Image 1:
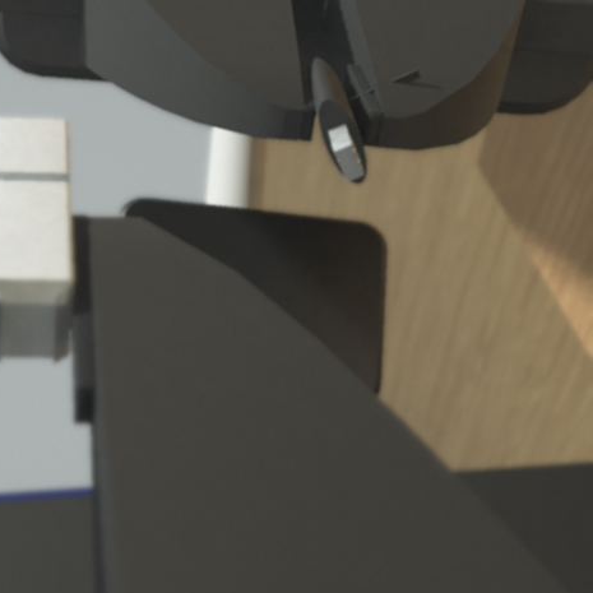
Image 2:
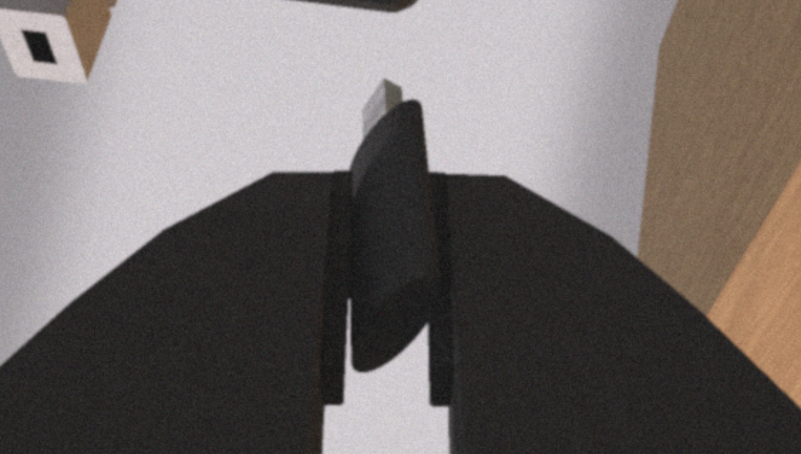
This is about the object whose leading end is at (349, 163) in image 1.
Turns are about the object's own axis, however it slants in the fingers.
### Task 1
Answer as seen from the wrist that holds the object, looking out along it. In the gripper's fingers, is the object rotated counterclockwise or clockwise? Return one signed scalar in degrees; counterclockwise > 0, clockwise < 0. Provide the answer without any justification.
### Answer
-31
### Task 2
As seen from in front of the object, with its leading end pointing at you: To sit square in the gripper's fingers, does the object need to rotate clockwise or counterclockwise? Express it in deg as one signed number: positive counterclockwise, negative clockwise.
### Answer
-31
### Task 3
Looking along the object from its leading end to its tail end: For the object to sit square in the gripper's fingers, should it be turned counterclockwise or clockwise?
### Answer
Clockwise
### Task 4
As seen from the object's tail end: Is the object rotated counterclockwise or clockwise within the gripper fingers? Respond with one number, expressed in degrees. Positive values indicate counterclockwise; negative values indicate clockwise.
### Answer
-31
